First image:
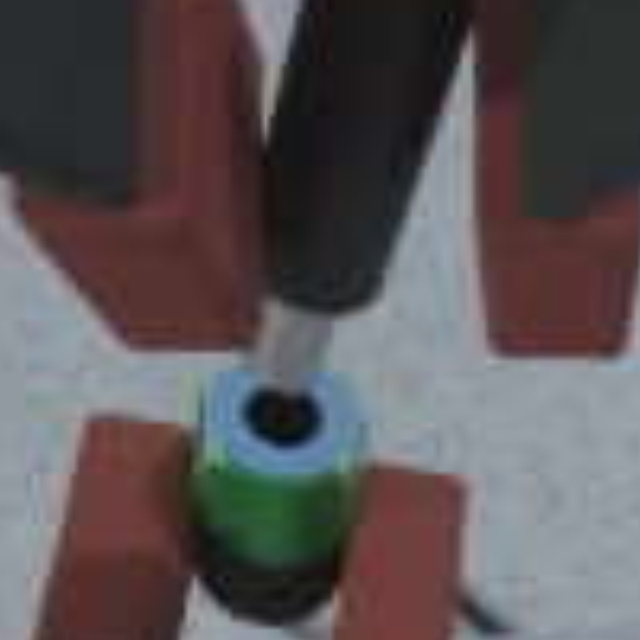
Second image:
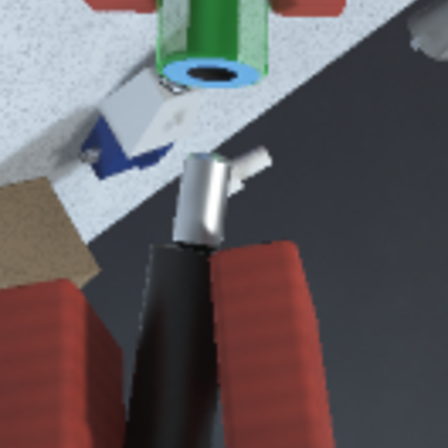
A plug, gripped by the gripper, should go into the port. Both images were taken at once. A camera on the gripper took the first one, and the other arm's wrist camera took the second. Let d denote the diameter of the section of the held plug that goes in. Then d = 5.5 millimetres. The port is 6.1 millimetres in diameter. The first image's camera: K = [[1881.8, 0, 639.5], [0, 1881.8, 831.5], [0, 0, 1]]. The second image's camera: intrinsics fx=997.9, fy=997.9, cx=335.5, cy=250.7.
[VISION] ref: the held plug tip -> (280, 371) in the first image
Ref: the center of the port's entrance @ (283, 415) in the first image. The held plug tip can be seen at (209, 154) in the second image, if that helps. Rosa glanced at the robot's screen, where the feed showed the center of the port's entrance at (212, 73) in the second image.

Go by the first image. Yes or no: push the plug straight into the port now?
No. Swing the plug's rear end 8° left and 8° to the near side, pivoting on its leading end. Shift the plug 0.5 mm right and 3.6 mm to the far side. Then push it straight in.
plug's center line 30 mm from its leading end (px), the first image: (382, 28)
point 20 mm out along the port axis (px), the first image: (300, 247)
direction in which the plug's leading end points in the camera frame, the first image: [-0.36, 0.49, 0.80]
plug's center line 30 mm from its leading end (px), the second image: (172, 413)
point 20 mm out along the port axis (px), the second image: (207, 240)
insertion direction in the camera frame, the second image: [0.01, -0.99, 0.13]
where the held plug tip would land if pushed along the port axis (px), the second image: (212, 64)
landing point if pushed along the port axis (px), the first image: (272, 453)

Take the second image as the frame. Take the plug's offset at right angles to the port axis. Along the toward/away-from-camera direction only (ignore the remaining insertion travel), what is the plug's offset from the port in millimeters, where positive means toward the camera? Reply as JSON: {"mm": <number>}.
{"mm": 3.7}
